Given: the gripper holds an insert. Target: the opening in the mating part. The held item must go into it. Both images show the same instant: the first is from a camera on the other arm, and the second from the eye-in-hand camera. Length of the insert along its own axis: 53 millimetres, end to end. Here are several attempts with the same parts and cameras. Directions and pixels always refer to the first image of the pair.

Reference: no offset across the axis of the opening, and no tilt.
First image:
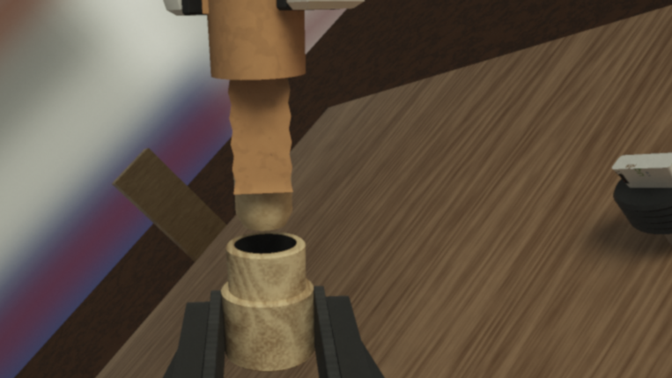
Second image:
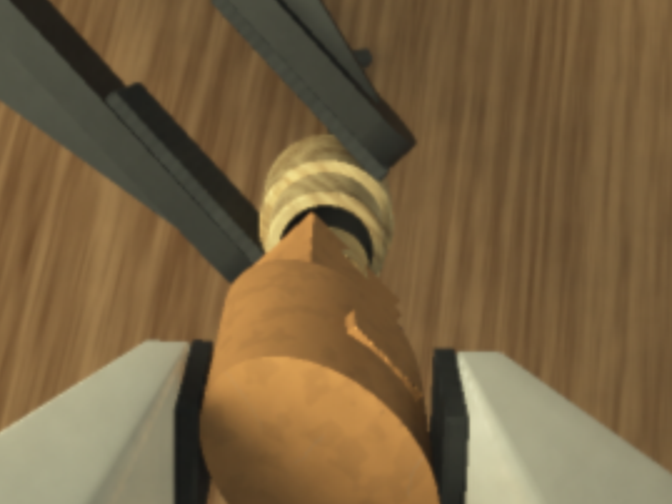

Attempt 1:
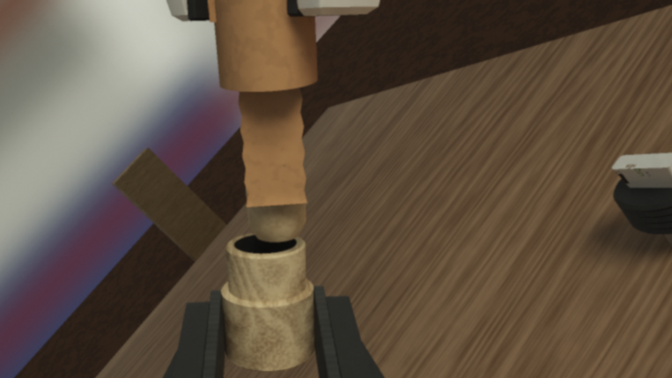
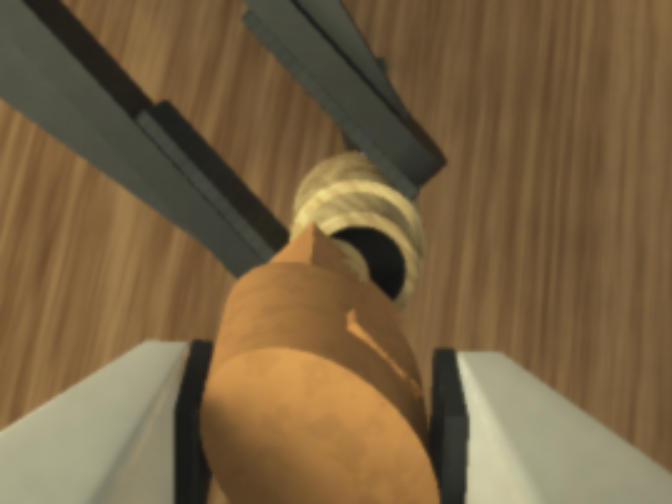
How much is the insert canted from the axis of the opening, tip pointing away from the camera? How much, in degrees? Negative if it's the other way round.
+2
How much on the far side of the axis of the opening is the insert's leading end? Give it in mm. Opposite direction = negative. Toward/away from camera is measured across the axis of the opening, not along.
-3
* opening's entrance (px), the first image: [265, 243]

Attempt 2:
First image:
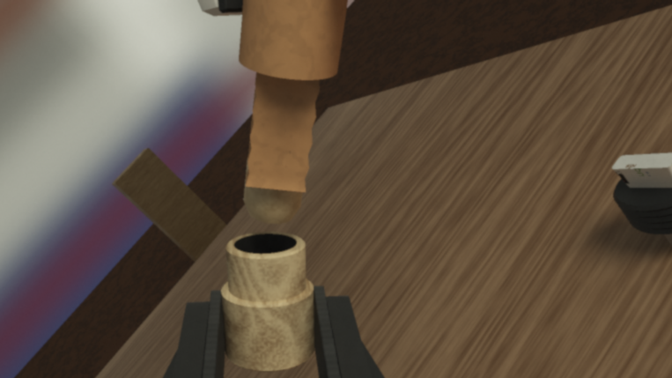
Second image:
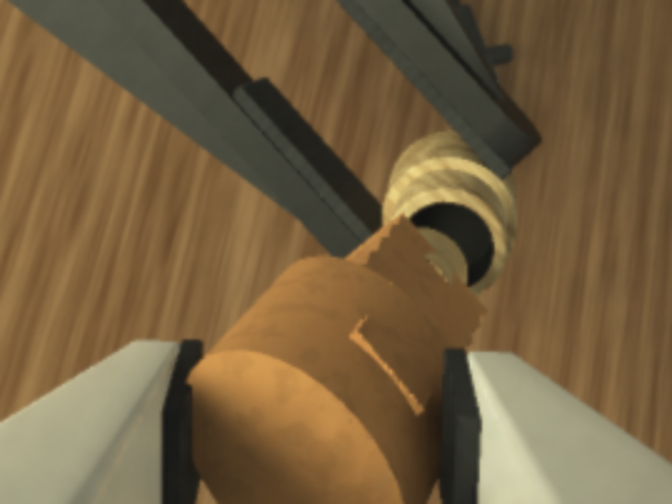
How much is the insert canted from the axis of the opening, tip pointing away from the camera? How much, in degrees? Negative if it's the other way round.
+7
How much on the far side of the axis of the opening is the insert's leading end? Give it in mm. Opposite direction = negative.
-1
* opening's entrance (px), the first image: [265, 243]

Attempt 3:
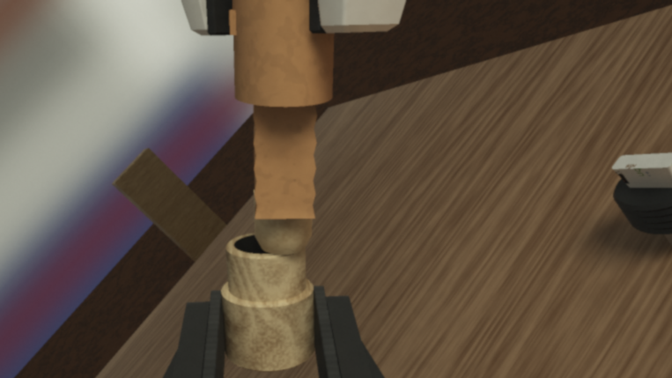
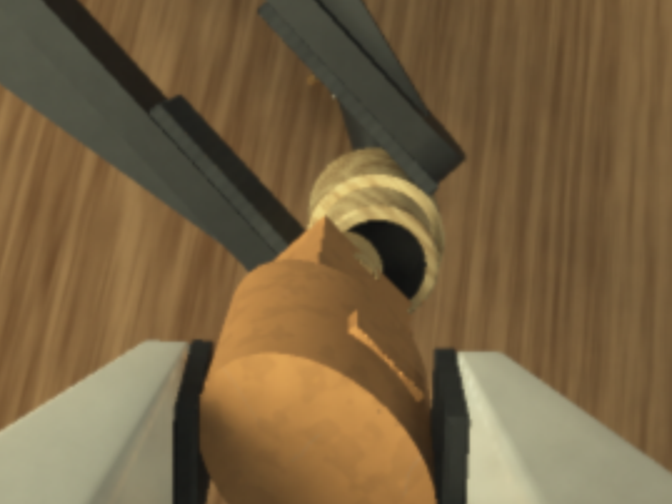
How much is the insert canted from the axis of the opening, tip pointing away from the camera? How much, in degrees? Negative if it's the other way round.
+2
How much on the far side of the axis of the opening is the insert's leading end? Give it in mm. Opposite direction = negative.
-4
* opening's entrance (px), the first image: [265, 243]
